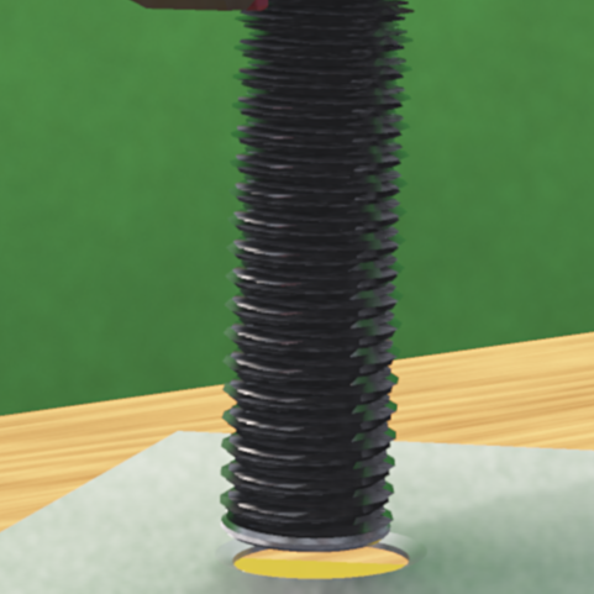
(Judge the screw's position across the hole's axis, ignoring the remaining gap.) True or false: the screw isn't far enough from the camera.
True
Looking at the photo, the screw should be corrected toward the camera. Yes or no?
No
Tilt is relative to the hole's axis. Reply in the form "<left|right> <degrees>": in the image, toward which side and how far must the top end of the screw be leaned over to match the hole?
left 2.7
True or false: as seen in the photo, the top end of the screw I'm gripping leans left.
False
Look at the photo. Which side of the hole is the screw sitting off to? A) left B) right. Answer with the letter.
A
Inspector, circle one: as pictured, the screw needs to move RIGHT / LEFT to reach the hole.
Right
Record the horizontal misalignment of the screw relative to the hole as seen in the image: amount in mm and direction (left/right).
1.7 mm left
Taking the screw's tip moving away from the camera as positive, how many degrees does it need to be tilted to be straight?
-2.3°
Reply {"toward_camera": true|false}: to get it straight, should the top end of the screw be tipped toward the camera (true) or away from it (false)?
{"toward_camera": false}
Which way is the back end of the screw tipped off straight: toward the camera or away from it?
The back end is tipped toward the camera.
